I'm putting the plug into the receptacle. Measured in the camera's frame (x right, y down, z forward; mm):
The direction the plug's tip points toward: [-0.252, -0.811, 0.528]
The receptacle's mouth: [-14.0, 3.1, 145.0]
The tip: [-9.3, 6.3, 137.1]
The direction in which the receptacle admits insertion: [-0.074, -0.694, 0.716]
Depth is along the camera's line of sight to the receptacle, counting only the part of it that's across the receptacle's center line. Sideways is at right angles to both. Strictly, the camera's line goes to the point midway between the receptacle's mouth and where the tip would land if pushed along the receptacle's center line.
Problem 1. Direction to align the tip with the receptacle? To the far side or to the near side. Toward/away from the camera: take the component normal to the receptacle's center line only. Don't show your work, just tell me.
far side
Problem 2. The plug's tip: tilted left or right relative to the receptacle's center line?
left
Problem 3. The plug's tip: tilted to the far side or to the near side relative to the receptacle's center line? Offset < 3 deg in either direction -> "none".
near side
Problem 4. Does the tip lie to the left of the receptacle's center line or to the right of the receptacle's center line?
right
